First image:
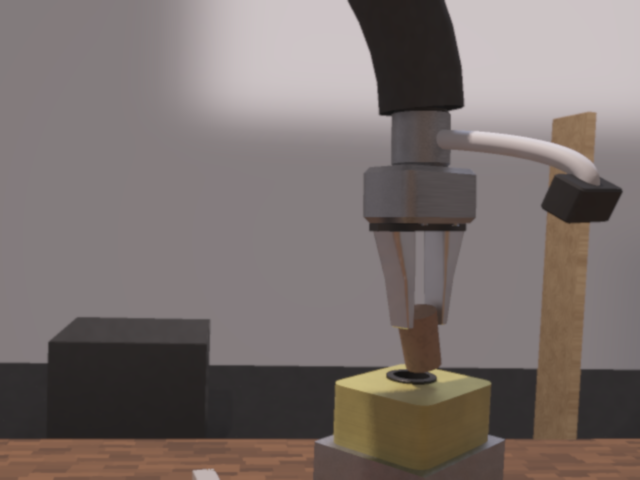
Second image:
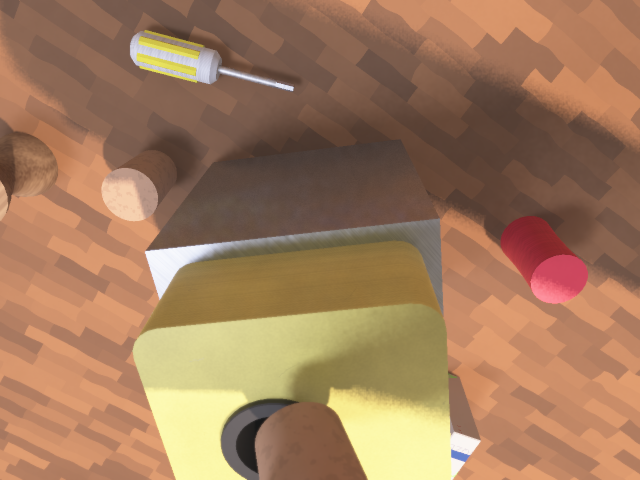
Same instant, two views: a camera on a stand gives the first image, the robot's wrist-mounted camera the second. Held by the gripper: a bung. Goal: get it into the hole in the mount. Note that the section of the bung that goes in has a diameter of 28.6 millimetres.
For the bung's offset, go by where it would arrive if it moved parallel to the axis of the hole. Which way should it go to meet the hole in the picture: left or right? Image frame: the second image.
Left
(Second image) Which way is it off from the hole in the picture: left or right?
Right
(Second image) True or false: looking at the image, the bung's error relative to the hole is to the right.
True
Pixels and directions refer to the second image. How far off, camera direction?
19.7 mm too close to the camera.
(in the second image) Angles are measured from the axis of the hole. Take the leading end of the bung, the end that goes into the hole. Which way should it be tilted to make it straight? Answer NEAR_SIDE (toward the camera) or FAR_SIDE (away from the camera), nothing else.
NEAR_SIDE
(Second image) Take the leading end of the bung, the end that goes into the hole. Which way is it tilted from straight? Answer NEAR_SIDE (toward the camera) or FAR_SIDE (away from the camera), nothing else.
FAR_SIDE
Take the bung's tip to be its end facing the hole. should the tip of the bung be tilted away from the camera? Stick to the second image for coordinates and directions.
no
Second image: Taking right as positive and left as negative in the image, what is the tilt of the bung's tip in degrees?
-16°
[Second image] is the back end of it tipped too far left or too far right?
right
